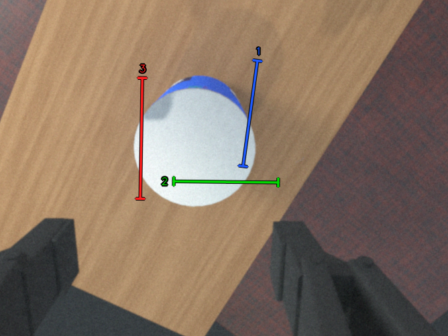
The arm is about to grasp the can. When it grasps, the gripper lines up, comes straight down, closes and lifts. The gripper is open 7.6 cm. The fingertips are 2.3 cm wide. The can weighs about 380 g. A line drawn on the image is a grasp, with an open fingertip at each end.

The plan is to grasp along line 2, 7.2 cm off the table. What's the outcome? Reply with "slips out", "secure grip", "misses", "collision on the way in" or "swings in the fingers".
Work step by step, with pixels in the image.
Open fingertips: (173, 181) and (278, 182)
Way in: a finger hits the can at (165, 198).
Answer: collision on the way in
